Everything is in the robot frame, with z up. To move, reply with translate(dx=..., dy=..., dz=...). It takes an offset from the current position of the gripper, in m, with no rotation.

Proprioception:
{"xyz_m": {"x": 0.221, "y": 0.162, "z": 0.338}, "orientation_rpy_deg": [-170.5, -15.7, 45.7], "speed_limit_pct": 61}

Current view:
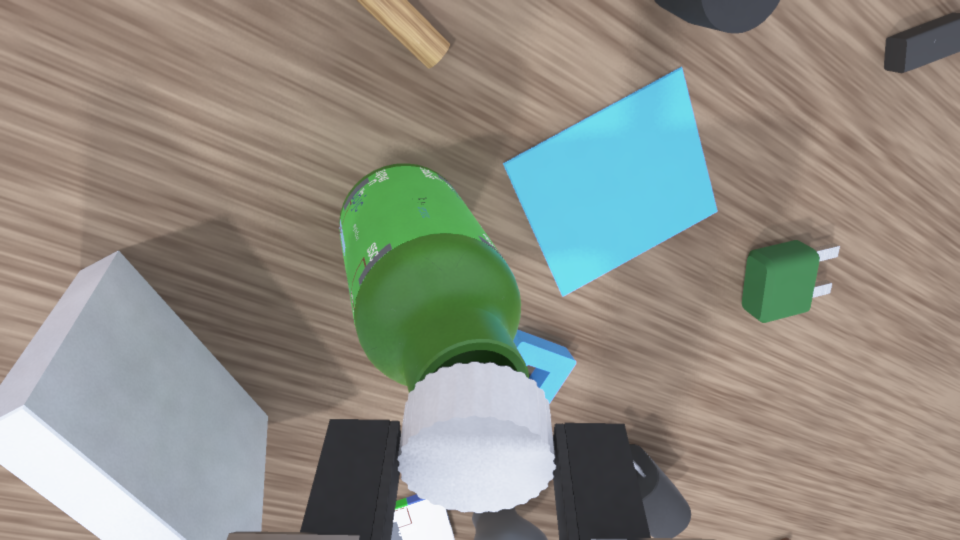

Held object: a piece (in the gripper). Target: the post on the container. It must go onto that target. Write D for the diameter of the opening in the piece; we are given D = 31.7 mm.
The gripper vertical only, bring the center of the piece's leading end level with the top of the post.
translate(dx=0.000, dy=0.000, dz=-0.007)
